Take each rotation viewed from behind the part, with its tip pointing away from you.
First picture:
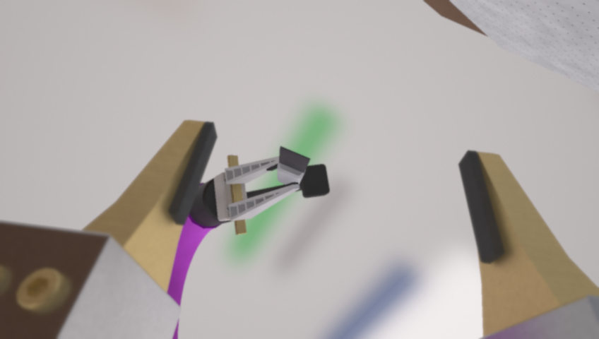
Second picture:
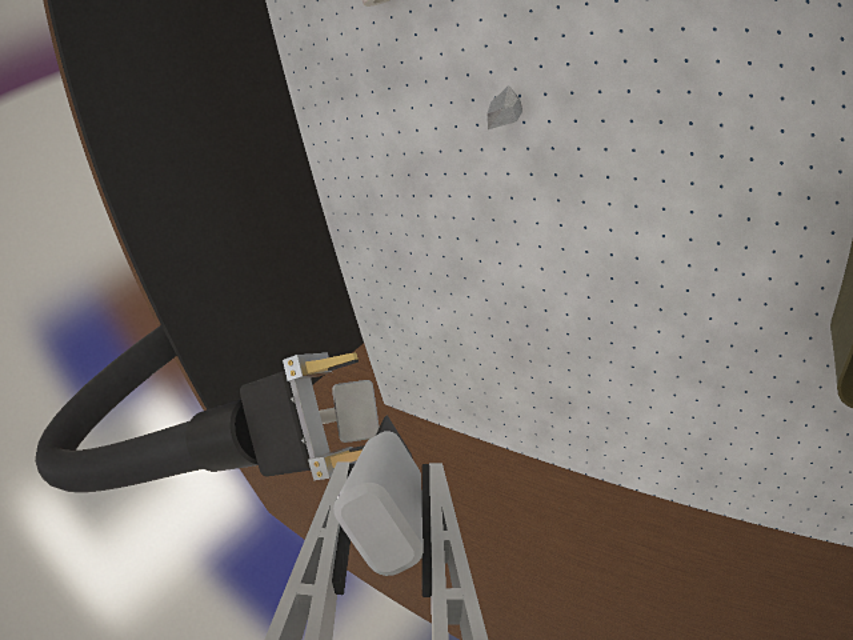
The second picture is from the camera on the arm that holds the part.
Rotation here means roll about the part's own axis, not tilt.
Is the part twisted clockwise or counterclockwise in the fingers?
Counterclockwise
